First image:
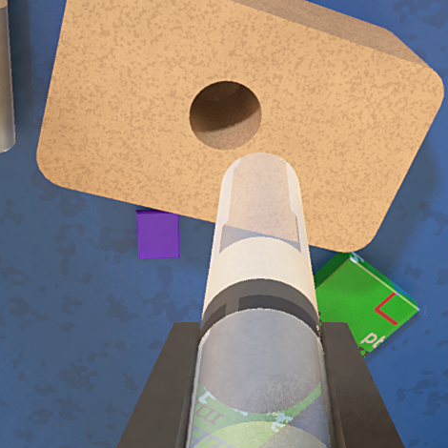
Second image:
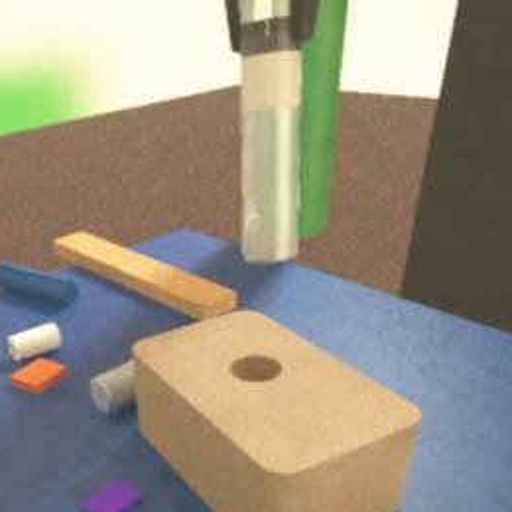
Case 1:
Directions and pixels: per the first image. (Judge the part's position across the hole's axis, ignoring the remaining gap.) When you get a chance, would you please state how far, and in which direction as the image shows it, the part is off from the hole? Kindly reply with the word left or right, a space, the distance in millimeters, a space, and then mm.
right 3 mm
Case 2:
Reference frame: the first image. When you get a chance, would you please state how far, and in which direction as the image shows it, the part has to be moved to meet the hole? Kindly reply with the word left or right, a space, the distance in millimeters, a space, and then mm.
left 3 mm
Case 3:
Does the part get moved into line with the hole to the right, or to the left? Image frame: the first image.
left
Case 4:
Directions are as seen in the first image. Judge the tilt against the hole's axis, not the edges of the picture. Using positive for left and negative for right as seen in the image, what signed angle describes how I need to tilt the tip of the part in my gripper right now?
6°
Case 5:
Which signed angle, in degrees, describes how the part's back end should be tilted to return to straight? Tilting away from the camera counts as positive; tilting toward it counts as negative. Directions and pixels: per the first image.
+8°
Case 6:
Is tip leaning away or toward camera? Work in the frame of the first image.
away
